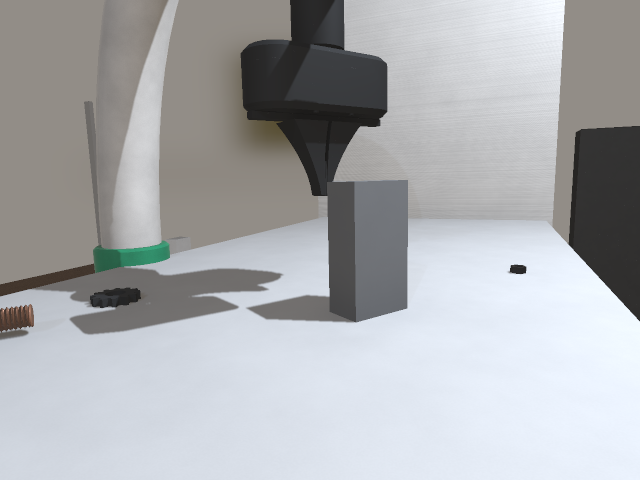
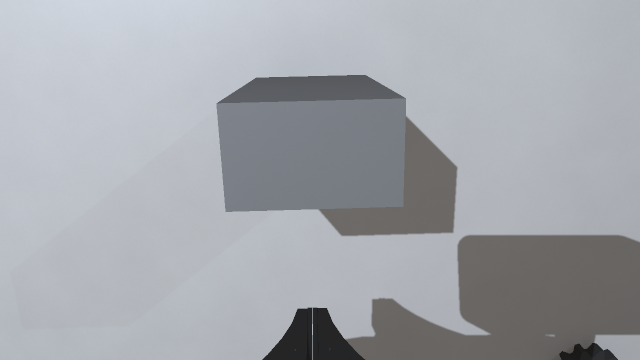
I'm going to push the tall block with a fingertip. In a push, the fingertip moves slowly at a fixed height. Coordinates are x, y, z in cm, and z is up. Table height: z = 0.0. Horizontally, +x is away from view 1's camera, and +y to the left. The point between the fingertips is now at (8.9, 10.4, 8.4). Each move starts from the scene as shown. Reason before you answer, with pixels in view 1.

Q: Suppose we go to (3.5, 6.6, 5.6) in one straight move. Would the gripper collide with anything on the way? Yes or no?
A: Path of the gripper's tip: (321, 195) to (374, 236)
Height above the table: 8.4 cm to 5.6 cm
After 4.0 cm, a finger hits the tall block at (369, 180).
Answer: Yes

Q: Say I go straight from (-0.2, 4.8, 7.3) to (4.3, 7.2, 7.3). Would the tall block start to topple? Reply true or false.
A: Center of mass: (368, 246)
Path: (409, 217) to (364, 212)
The push is 7.3 cm up, and the edge of the base is 1.5 cm past the center of mass.
Tipping takes table friction over about 0.2, and most tables have more.
Answer: true

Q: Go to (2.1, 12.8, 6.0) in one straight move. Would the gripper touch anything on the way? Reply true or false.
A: Path of the gripper's tip: (321, 195) to (287, 235)
Height above the table: 8.4 cm to 6.0 cm
Nothing is in the way.
Answer: false
